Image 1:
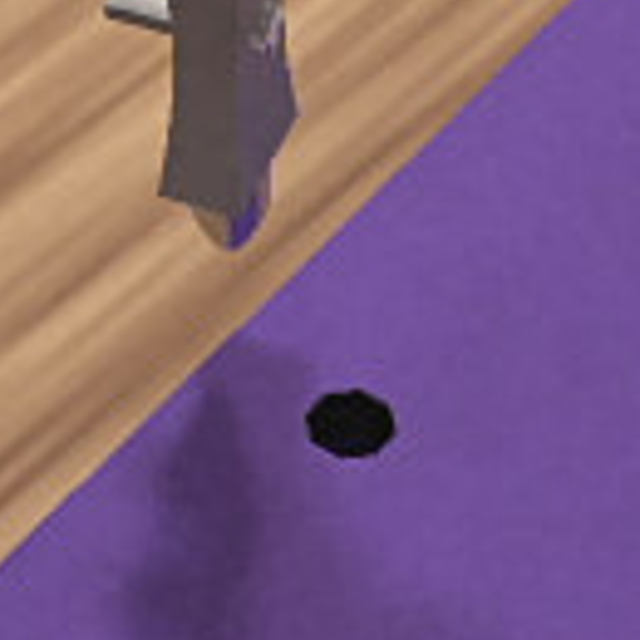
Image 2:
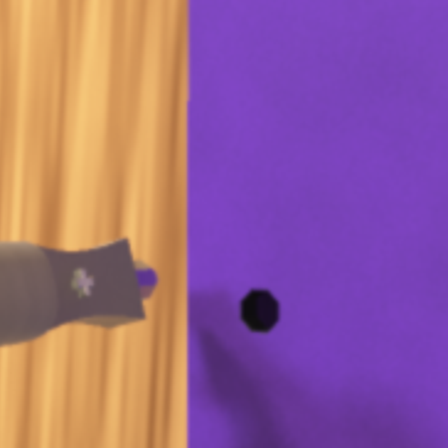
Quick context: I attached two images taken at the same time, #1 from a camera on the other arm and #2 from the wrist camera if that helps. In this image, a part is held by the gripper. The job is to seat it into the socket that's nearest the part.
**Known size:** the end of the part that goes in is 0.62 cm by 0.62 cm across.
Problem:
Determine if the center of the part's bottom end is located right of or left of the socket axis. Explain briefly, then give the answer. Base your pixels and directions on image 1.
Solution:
Tip at (228, 239), socket at (350, 423)
Gap along the axis ≈ 7.3 mm
Pushed straight in, it lands at (229, 301)
Its miss has a component of 122.1 px left
Scale that way ≈ 12.47 px/mm
Offset = 122.1 / 12.47 = 9.8 mm
Answer: Left
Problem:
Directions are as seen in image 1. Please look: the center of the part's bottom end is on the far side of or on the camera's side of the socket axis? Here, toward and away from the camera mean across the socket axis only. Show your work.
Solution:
Image 1: tip at (228, 239), socket at (350, 423)
Image 2: tip at (151, 279), socket at (259, 310)
Let g be the gap along the axis, d the offset away from image 1's camera, and s the offset to the right in image 1
s ≈ -9.8 mm
In image 1 it looks 14.3 mm out along the axis: 0.65 g + 0.76 d + 0.02 s = 14.3
In image 2 it looks -7.8 mm across the axis (down is positive): -0.91 d - 0.41 s = -7.8
Solving: g = 7.1 mm, d = 13.0 mm
Answer: Far side
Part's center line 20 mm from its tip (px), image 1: (228, 54)
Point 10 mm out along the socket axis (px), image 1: (353, 338)
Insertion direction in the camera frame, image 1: [0.06, 0.74, 0.67]
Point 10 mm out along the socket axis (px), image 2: (229, 316)
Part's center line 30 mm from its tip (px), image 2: (38, 290)
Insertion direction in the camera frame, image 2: [0.47, 0.00, 0.88]
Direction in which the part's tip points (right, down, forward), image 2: [0.47, 0.02, 0.88]
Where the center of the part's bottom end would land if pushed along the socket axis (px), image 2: (174, 277)
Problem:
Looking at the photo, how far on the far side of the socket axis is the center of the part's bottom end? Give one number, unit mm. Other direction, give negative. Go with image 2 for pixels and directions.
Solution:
+14.5
